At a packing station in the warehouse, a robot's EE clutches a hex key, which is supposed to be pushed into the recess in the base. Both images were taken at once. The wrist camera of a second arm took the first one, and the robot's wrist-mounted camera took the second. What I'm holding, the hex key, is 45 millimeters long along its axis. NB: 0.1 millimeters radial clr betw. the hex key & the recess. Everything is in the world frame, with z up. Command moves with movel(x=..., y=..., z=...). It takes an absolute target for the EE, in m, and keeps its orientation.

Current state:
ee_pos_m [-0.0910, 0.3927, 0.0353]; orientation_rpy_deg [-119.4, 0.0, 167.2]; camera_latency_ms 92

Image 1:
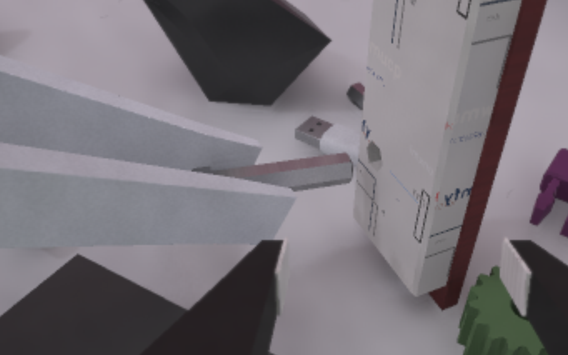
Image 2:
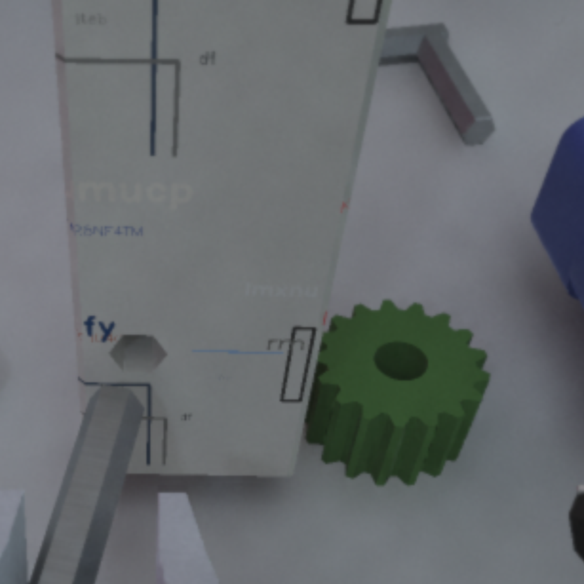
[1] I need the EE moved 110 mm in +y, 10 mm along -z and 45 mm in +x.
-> movel(x=-0.0460, y=0.5027, z=0.0253)
